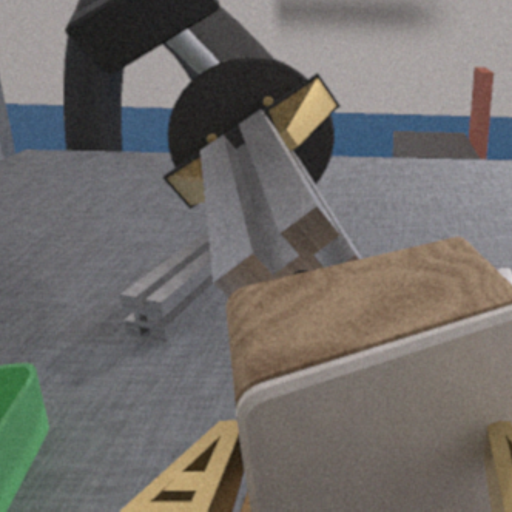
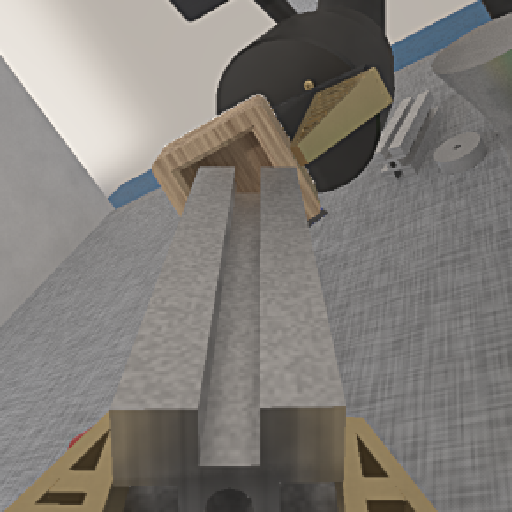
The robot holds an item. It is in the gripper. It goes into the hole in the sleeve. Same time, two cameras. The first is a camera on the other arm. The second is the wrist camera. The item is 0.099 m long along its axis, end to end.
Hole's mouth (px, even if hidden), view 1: (362, 360)
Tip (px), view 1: (300, 280)
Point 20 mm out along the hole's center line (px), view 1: (336, 301)
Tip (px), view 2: (247, 213)
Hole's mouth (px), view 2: (236, 188)
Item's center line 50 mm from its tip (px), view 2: (242, 302)
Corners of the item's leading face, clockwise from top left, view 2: (199, 167), (296, 167), (294, 257), (200, 258)
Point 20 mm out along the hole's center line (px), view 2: (233, 209)
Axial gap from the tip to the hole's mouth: 31.1 mm
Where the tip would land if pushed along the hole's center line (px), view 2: (251, 179)
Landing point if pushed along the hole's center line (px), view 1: (332, 369)
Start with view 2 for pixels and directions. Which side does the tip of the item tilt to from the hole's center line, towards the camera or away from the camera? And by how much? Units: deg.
0 deg
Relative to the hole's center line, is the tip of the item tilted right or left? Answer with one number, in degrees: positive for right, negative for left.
-1
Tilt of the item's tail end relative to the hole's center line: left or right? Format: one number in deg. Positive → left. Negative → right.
-1
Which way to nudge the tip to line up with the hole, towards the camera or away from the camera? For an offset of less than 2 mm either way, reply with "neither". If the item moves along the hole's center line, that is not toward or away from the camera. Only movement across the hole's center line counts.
Away
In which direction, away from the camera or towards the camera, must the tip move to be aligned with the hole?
Away
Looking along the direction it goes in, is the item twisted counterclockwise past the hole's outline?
No.
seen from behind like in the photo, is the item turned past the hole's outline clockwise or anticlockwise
clockwise
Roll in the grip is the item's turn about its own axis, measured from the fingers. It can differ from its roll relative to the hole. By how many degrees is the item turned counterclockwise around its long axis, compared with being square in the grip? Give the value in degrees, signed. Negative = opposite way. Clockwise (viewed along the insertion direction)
0
